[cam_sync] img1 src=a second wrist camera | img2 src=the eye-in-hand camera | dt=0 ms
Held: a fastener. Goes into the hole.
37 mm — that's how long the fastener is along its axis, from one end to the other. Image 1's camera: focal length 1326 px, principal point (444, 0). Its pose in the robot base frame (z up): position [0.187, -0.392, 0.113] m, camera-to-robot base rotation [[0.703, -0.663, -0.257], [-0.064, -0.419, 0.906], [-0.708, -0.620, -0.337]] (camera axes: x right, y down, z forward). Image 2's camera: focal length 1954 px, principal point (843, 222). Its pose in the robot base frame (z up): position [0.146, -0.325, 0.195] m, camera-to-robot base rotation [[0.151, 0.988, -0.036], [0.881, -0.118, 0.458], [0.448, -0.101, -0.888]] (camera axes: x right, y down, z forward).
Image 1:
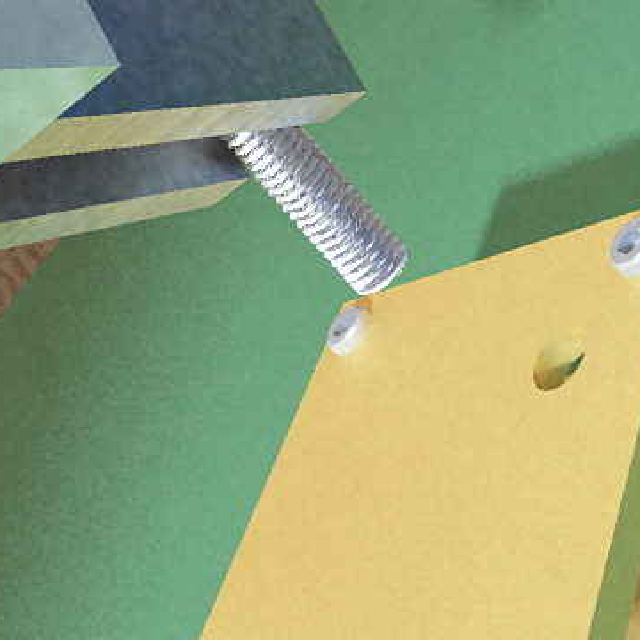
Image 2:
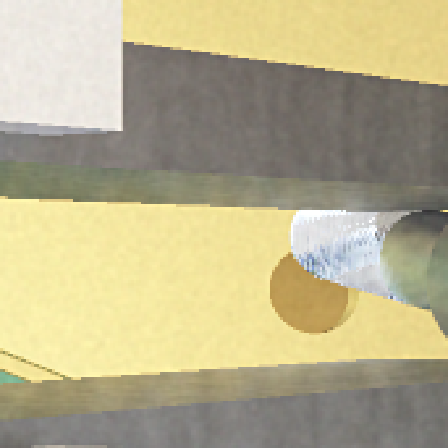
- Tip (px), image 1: (382, 271)
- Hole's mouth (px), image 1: (559, 358)
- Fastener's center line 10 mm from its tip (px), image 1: (313, 192)
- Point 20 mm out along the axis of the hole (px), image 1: (409, 241)
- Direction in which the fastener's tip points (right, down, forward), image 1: [0.58, 0.75, 0.32]
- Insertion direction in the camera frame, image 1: [0.71, 0.62, 0.34]
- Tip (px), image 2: (331, 235)
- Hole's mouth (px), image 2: (315, 289)
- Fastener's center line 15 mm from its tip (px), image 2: (404, 252)
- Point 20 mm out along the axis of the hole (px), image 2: (375, 268)
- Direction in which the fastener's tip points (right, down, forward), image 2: [-0.52, -0.07, 0.85]
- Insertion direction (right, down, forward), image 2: [-0.45, 0.10, 0.89]
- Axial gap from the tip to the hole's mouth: 21 mm
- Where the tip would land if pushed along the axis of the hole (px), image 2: (273, 261)
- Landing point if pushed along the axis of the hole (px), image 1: (544, 394)

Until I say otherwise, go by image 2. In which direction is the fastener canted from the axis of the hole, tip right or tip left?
Left

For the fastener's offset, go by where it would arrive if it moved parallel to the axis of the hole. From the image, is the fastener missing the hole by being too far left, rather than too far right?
Yes

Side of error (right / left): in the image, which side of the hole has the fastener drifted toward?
Left

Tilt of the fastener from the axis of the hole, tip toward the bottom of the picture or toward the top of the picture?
Up

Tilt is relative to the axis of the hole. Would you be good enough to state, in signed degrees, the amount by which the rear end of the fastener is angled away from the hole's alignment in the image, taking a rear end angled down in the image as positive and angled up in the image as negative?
+9°
